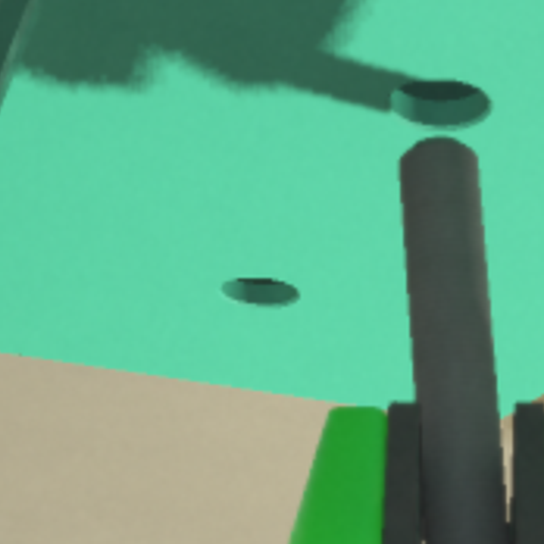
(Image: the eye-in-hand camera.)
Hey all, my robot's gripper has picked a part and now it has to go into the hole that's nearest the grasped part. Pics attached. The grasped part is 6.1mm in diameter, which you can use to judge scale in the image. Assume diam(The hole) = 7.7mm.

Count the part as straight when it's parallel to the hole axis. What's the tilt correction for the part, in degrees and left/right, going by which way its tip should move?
5° right
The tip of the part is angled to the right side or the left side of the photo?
It is angled to the left side.
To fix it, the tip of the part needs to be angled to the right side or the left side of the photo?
It needs to be angled to the right side.
